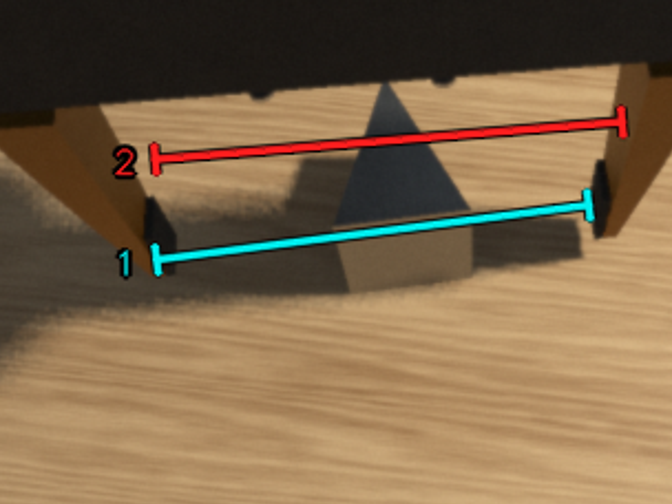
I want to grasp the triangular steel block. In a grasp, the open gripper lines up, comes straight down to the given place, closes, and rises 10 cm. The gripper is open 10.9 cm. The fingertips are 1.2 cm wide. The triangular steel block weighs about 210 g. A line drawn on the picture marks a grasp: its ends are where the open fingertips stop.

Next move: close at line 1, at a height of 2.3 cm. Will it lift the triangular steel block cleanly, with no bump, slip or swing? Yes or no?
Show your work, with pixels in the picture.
Open fingertips: (156, 259) and (588, 205)
Way in: clear.
The fingers overlap it by 1.6 cm from their tips.
Width at the pads: 3.1 cm
Once gripped, the pads press on it about 5° from head-on.
Weight: about 210 g
Center of mass: (401, 207), 1.0 cm horizontally from the middle of where it's gripped
The pads can hold that.
Answer: Yes
